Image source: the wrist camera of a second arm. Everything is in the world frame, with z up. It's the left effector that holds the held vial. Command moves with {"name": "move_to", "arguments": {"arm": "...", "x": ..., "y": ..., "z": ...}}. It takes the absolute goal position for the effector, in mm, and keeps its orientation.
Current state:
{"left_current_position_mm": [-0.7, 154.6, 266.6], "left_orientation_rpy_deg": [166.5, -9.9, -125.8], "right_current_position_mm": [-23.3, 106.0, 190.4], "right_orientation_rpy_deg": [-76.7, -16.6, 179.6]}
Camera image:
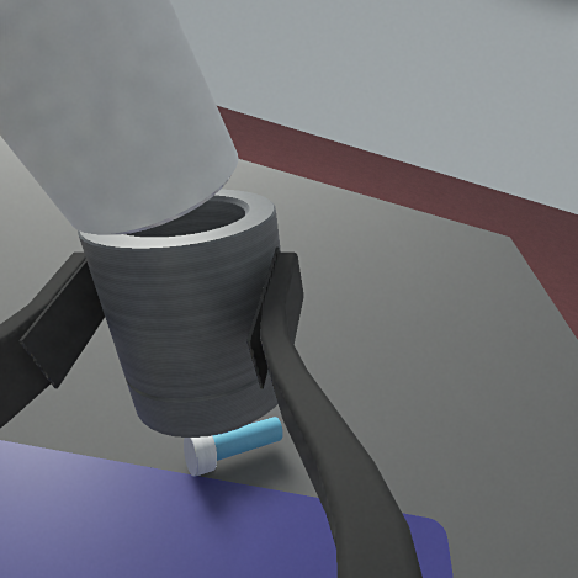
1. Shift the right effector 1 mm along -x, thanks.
{"name": "move_to", "arguments": {"arm": "right", "x": -24.3, "y": 106.0, "z": 190.4}}
